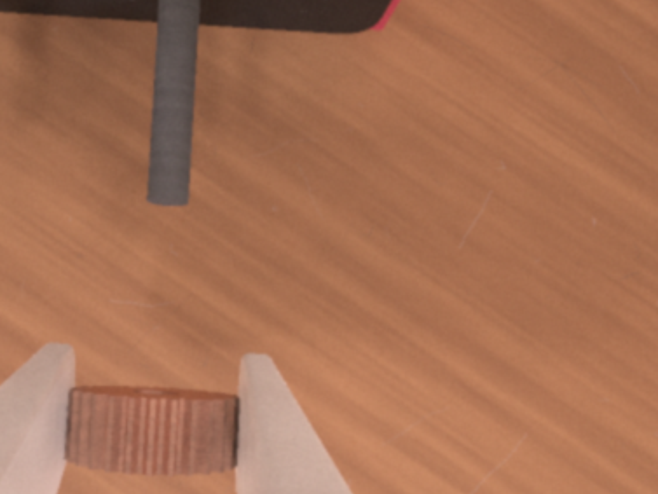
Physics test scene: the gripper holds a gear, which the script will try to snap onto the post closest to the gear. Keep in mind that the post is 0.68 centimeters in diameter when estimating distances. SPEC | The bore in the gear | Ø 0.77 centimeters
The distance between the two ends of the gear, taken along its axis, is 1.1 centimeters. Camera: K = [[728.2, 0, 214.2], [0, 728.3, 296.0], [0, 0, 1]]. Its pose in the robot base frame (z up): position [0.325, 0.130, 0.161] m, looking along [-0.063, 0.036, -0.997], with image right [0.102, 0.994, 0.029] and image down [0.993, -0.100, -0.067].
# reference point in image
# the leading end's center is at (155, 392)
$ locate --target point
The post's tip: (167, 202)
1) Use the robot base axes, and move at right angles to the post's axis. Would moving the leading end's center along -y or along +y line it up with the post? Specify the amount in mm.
0.1 mm +y

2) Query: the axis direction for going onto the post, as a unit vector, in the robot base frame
[-0.99, 0.15, 0.00]

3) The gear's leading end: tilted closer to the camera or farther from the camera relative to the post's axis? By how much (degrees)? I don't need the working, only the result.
0 degrees

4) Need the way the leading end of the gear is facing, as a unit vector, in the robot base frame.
[-0.99, 0.16, 0.00]

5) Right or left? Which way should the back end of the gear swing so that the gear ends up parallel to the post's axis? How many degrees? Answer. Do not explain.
0 degrees
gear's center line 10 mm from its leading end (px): (151, 456)
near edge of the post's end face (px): (167, 197)
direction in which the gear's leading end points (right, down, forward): [0.05, -1.00, 0.07]
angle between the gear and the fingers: 67 degrees
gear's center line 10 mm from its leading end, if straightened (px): (151, 456)
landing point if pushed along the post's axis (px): (166, 201)
